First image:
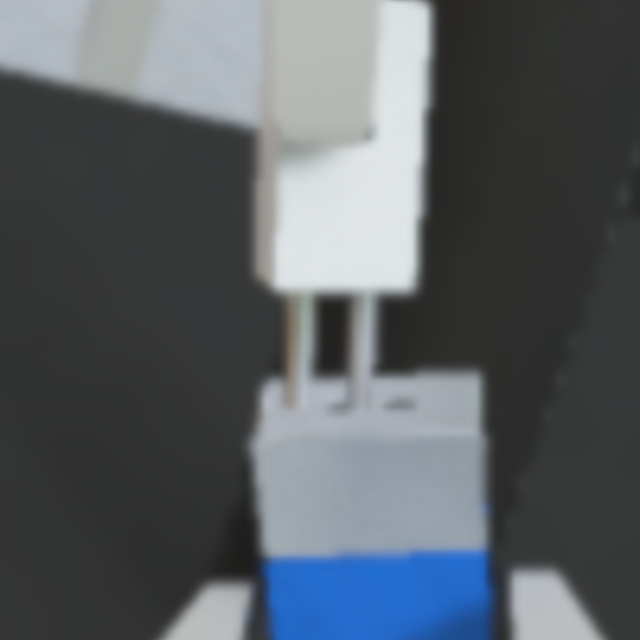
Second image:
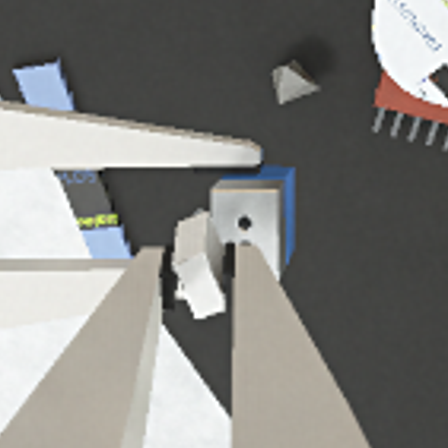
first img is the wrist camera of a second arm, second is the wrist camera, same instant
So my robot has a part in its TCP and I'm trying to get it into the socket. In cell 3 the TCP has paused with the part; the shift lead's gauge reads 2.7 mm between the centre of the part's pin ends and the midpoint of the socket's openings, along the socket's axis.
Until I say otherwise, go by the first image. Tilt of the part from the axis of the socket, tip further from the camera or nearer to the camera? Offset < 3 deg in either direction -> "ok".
nearer
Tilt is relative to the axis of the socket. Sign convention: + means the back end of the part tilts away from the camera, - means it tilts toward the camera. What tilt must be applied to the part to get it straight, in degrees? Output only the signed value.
-9
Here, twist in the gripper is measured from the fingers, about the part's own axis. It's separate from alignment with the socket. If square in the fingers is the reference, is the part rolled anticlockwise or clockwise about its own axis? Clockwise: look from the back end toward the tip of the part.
anticlockwise
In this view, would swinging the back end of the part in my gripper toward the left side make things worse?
No
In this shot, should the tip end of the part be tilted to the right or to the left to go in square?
It should be tilted to the right.
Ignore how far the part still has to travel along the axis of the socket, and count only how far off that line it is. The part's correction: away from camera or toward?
Away from the camera.
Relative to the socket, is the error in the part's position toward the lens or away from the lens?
Toward the lens
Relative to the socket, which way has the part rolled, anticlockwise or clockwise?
anticlockwise
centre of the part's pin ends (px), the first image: (327, 406)
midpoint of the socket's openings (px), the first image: (369, 404)
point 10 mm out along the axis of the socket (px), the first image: (360, 287)
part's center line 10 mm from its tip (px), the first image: (333, 280)
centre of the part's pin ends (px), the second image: (206, 224)
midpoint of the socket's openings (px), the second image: (245, 235)
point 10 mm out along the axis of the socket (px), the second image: (236, 248)
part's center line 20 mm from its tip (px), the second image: (202, 262)
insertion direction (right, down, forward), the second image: [0.16, -0.35, 0.92]
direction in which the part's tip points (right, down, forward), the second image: [-0.01, -0.46, 0.89]
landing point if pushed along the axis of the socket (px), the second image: (208, 221)
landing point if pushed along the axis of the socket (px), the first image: (330, 438)
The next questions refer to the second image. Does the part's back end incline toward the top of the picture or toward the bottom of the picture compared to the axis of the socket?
down
